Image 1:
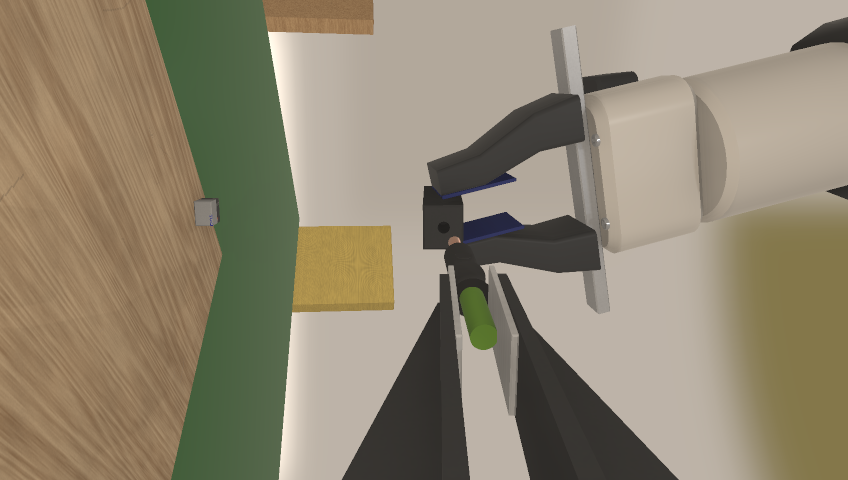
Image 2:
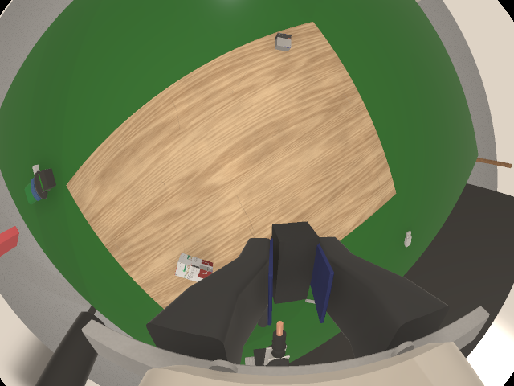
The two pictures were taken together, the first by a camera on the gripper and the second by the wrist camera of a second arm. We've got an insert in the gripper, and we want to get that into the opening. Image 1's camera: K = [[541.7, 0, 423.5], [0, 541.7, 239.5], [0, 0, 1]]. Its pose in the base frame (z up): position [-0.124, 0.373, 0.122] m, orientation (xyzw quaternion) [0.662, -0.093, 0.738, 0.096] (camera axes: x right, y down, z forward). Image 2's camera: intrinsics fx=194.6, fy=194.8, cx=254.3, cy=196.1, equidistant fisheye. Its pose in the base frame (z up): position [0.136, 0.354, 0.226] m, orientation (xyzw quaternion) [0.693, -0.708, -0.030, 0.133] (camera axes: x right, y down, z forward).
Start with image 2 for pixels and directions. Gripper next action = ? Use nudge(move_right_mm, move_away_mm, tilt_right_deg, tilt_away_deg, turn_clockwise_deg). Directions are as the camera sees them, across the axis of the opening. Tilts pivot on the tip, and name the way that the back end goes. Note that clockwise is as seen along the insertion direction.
nudge(1.3, 3.4, -4, 3, 0)
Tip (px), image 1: (454,242)
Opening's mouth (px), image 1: (443,227)
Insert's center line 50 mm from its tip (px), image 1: (476,314)
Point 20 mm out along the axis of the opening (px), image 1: (445,243)
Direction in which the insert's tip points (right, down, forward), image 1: [-0.05, -0.33, 0.94]
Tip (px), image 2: (280,323)
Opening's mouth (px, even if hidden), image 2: (287,292)
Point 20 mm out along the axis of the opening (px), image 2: (283,313)
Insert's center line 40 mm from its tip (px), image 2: (278,351)
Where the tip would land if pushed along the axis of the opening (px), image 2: (284,296)
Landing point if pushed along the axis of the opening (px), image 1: (451,221)
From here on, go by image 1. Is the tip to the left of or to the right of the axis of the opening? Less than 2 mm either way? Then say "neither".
Right
